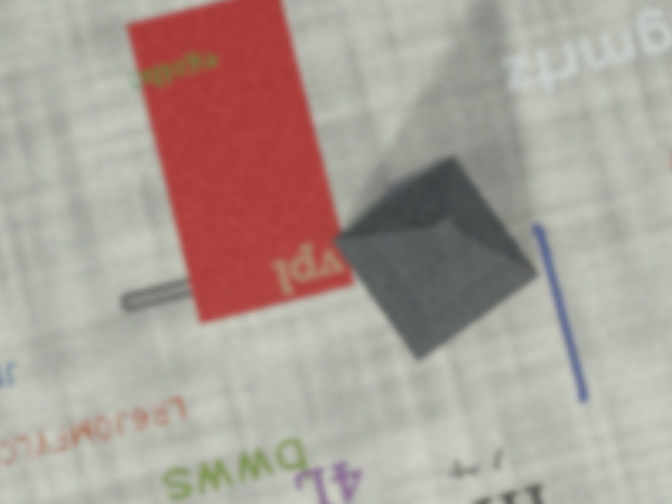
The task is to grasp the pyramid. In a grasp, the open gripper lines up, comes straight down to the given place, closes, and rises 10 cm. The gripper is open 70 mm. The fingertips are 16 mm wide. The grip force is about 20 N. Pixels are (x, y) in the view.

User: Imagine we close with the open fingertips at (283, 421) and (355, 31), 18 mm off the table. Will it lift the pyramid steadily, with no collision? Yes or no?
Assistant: No
